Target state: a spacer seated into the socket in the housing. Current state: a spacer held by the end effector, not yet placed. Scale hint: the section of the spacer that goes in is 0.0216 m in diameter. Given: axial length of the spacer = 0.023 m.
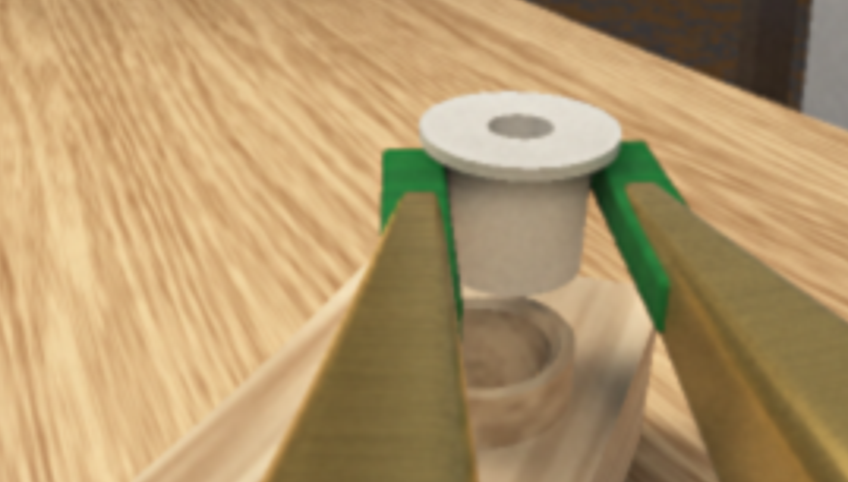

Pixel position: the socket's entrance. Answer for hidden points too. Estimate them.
(478, 340)
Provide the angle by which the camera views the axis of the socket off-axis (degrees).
54
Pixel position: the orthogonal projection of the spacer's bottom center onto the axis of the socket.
(480, 282)
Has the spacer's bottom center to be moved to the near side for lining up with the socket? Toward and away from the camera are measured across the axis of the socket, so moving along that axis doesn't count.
Yes
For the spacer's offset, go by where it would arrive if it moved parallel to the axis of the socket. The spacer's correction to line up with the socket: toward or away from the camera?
Toward
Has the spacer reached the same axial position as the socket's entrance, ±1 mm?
No
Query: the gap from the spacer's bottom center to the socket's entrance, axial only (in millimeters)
10.8
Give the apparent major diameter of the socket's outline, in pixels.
146
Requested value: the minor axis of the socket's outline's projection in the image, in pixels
81
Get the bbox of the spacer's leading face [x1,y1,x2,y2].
[438, 227, 580, 296]
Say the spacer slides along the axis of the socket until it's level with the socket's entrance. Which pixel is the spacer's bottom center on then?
(506, 315)
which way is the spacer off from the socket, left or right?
right
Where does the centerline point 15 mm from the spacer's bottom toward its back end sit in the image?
(517, 174)
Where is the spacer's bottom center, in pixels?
(510, 259)
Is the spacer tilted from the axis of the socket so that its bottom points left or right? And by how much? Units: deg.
2° left
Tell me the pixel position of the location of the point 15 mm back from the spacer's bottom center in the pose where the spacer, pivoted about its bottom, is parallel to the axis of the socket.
(514, 174)
